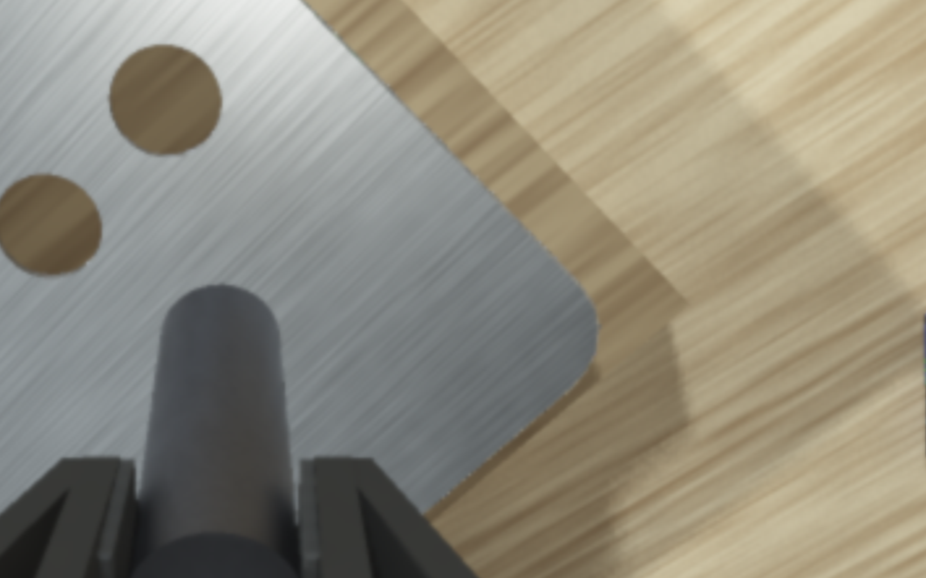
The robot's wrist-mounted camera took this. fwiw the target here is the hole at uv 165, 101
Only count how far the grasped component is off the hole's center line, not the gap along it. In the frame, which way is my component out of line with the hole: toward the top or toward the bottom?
bottom
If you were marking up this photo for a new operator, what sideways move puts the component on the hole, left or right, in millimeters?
Left, 7.5 mm
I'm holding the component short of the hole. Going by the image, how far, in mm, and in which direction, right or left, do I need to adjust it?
7.5 mm, left
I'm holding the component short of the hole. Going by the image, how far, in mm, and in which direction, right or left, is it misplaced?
7.5 mm, right
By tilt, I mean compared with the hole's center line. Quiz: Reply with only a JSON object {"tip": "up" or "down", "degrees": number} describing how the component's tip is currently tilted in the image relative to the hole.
{"tip": "up", "degrees": 3}
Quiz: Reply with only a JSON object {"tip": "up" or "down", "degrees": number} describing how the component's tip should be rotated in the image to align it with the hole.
{"tip": "down", "degrees": 3}
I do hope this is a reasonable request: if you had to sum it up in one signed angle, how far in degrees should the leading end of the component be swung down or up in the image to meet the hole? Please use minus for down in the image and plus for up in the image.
-3°
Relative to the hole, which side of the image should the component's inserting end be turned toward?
Right
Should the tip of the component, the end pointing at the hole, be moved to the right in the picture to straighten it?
Yes
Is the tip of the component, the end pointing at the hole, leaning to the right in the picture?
No
